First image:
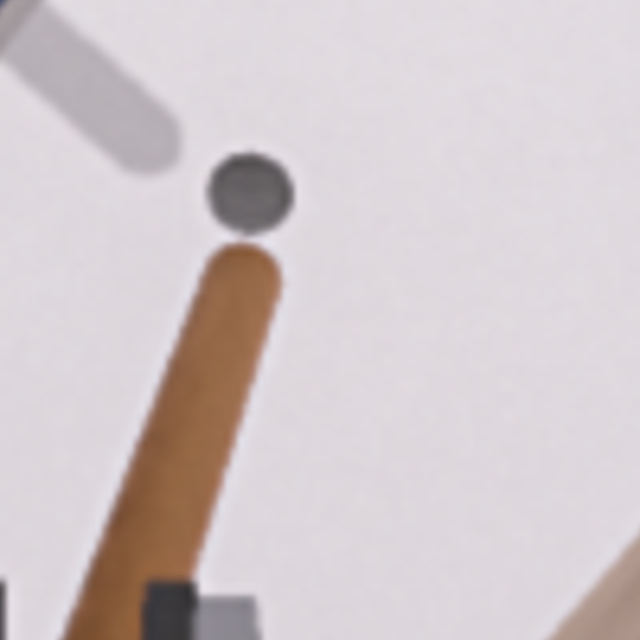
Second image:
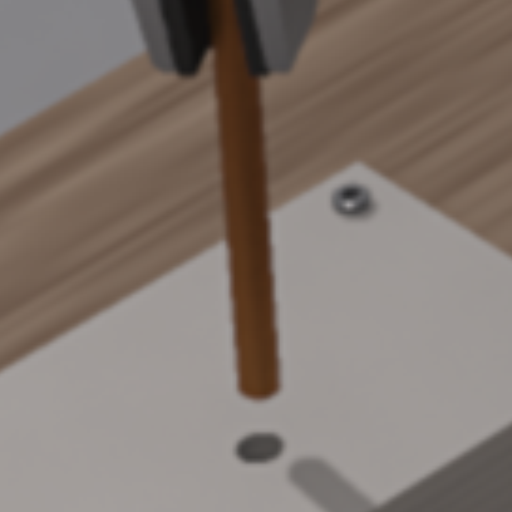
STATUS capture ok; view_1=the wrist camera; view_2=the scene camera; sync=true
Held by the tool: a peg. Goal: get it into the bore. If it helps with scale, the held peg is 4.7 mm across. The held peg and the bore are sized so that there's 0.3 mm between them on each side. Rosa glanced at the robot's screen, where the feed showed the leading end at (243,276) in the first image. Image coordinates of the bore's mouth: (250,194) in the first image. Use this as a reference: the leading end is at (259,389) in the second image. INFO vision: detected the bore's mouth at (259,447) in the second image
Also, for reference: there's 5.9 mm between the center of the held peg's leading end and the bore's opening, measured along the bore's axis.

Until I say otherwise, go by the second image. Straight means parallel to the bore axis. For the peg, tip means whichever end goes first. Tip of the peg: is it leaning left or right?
Left.
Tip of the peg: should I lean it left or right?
Right.
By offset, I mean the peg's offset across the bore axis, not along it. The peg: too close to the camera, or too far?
Too far
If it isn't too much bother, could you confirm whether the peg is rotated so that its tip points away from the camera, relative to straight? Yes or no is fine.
Yes
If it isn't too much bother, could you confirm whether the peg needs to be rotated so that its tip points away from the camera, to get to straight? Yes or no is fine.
No
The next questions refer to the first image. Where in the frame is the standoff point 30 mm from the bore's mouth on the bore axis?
(220,432)
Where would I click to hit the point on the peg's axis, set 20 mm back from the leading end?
(190,430)
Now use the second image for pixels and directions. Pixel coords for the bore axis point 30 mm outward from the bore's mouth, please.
(222,223)
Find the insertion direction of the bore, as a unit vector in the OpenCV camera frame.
[0.14, 0.76, 0.63]
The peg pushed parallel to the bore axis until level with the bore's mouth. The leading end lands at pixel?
(266,432)
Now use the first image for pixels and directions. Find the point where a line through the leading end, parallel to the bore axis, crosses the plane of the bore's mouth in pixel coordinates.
(248,235)
